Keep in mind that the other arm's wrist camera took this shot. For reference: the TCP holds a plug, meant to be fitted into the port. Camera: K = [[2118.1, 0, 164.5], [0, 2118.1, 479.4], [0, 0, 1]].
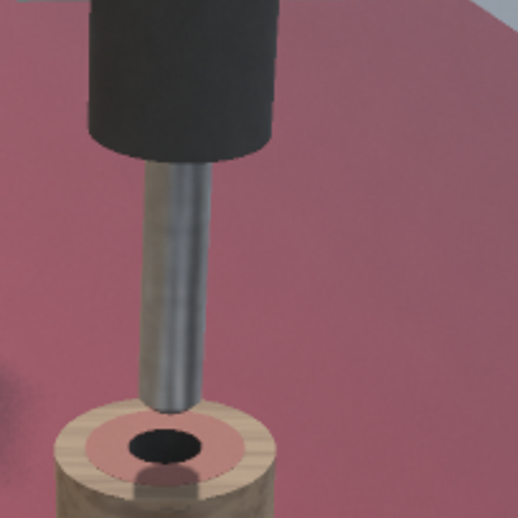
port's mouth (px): (165, 446)
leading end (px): (169, 404)
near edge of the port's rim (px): (165, 464)
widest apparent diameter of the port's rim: 74 px
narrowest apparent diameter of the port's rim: 35 px
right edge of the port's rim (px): (202, 446)
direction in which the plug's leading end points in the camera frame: [-0.03, 0.87, 0.50]
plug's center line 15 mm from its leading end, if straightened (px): (169, 177)
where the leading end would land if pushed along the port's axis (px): (169, 456)
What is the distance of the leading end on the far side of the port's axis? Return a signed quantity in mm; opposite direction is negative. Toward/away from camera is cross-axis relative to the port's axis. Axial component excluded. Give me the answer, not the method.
-1
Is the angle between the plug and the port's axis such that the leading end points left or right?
left
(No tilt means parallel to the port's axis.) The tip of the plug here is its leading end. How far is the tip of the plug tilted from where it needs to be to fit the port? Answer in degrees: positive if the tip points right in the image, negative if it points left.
-2°
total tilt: 2 degrees
